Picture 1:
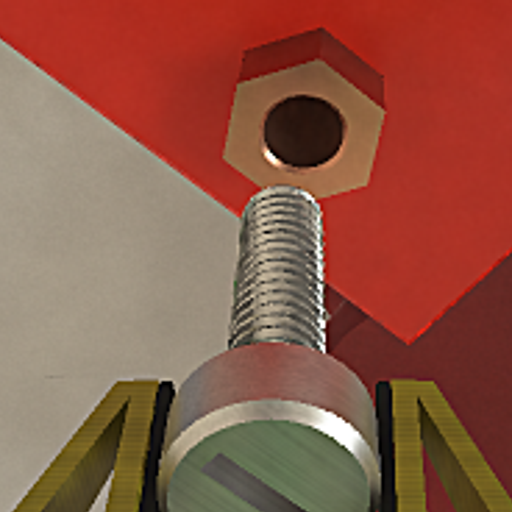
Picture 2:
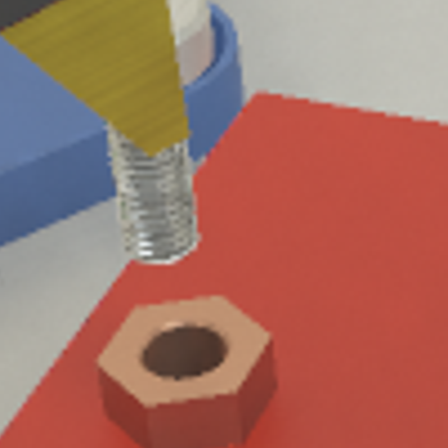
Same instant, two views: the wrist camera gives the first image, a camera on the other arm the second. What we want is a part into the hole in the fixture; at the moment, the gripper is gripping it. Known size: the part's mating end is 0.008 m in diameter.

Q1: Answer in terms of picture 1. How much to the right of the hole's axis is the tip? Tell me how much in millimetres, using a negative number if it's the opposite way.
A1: -1.4
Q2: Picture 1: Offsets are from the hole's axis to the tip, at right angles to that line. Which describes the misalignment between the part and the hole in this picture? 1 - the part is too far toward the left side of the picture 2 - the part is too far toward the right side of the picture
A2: 1
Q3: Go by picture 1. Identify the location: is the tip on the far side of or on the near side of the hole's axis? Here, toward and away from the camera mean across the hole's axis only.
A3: Far side
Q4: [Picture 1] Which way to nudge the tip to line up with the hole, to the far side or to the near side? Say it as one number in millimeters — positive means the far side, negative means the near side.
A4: -0.6
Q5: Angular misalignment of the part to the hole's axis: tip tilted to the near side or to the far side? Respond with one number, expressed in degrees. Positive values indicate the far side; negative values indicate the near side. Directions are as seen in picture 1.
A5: 0
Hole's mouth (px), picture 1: [303, 135]
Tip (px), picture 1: [282, 218]
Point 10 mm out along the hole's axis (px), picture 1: [298, 190]
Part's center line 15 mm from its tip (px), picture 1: [276, 334]
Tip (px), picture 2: [161, 242]
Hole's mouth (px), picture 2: [184, 348]
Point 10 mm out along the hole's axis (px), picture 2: [173, 276]
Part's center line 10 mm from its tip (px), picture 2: [151, 167]
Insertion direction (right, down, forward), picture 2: [0.02, 0.80, 0.59]
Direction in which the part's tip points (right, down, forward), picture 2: [0.01, 0.78, 0.62]
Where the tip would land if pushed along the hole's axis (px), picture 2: [176, 342]
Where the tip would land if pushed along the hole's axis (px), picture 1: [290, 138]
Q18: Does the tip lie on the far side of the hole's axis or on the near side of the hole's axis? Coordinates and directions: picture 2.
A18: Far side
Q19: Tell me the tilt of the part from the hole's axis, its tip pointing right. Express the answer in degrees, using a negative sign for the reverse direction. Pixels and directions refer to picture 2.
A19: -1
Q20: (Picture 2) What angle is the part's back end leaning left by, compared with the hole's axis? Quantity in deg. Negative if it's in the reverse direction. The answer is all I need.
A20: -1
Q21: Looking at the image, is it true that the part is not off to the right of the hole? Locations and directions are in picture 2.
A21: Yes
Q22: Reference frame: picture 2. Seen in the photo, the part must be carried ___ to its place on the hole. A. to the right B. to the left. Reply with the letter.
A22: A
